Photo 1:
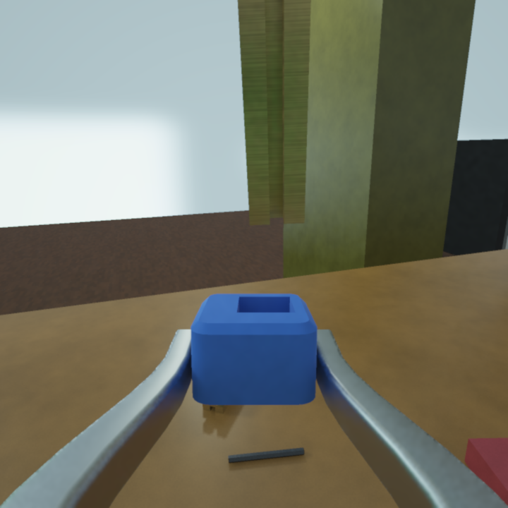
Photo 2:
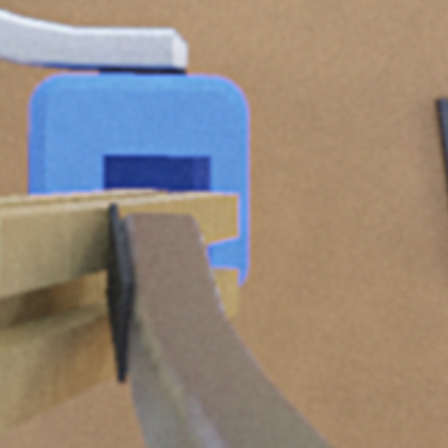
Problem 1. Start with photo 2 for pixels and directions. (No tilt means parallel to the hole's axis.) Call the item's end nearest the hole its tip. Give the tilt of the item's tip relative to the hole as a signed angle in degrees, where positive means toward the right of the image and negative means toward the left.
+21°
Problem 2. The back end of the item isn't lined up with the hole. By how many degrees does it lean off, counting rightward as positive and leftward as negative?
-21°
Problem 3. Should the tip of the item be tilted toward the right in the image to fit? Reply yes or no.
no
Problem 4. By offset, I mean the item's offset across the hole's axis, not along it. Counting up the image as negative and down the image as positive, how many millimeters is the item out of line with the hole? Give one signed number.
+2.8 mm
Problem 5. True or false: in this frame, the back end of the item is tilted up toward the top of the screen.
True
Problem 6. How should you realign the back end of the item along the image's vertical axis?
Tilt it down
